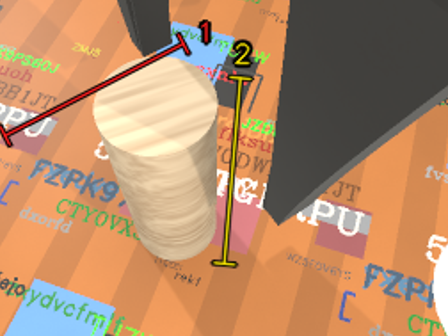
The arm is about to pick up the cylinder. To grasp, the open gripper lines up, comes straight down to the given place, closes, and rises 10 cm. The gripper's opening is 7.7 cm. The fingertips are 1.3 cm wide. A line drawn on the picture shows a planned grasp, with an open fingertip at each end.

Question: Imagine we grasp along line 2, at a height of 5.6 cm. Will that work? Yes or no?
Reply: No
